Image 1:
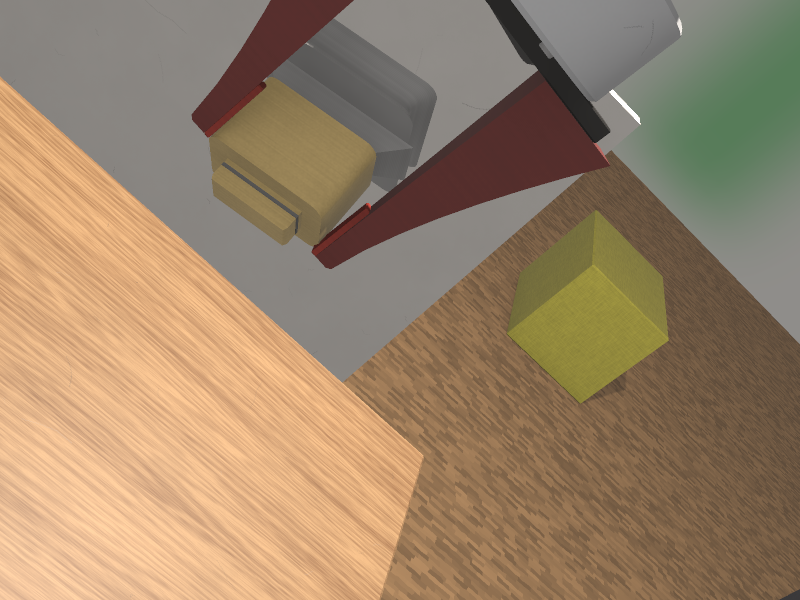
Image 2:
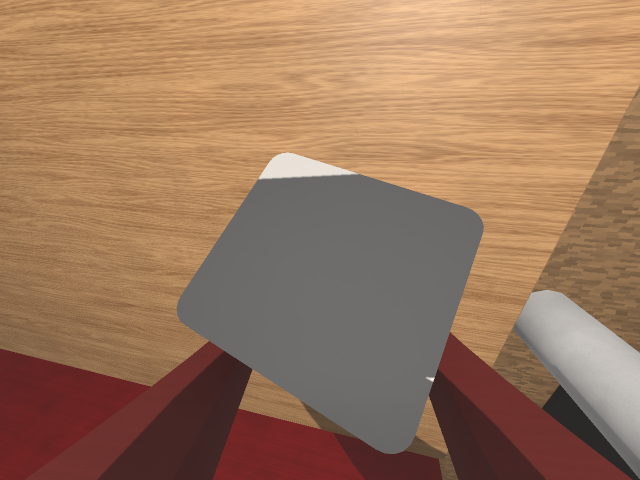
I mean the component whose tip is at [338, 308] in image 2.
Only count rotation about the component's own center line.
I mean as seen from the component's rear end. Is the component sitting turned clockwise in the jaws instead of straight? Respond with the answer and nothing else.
yes
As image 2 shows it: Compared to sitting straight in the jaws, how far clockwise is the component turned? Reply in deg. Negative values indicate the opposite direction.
+25
